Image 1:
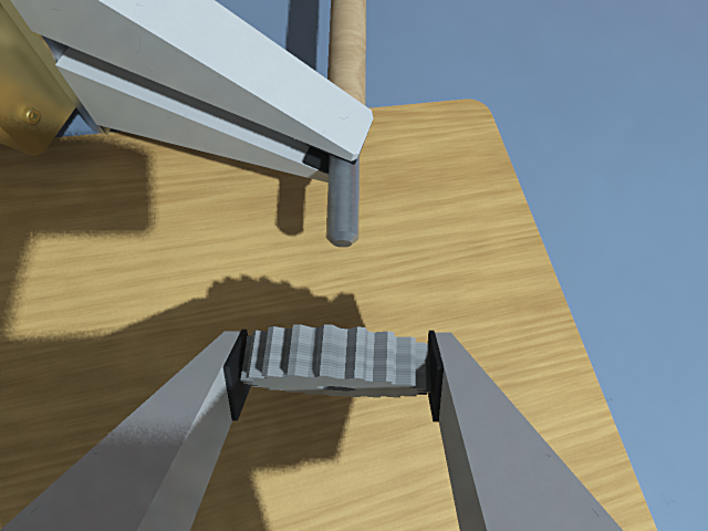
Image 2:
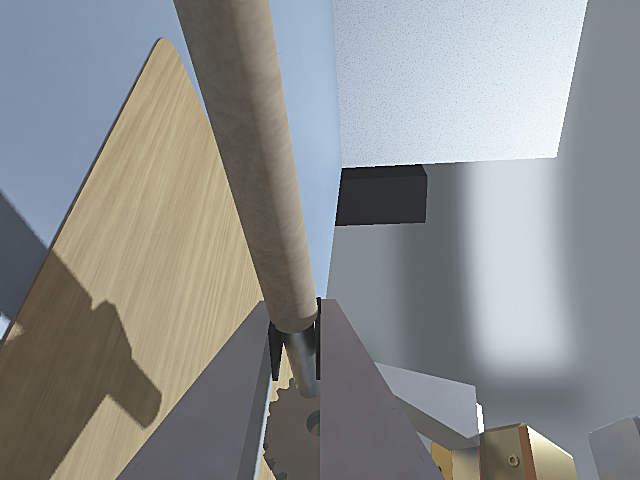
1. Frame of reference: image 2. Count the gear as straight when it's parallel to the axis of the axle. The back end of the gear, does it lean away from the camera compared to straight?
No
